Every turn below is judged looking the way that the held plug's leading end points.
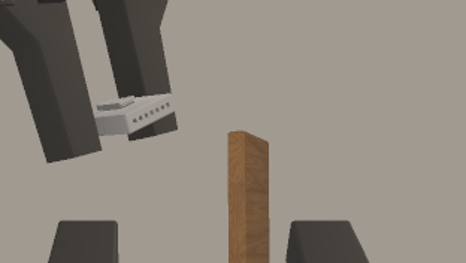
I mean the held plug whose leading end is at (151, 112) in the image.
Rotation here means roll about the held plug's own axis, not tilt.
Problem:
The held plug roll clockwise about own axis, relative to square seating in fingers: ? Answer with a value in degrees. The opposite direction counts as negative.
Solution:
9
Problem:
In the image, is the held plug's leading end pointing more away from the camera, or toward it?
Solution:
Toward
